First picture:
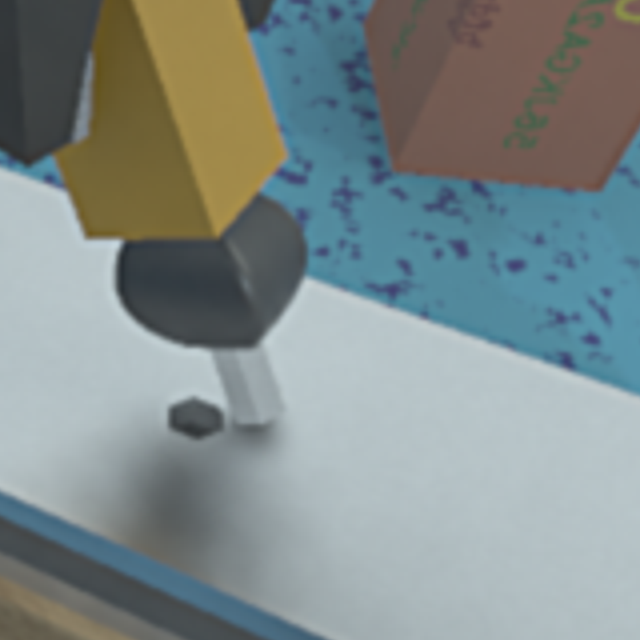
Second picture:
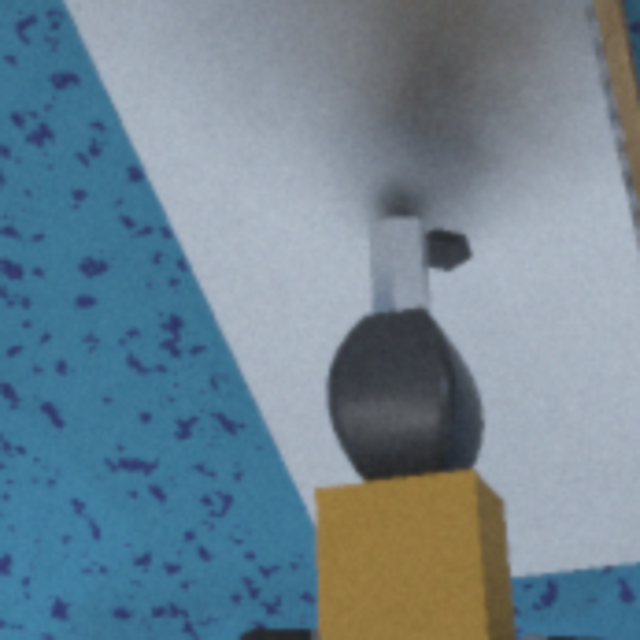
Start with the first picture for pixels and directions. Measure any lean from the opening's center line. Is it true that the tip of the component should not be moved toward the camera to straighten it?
Yes

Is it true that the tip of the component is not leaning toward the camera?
No

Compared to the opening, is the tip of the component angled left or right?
Right.

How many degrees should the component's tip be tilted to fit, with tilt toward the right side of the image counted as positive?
-22°

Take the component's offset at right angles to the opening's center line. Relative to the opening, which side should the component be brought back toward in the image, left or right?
Left

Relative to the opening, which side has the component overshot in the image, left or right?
Right

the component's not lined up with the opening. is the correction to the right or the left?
to the left
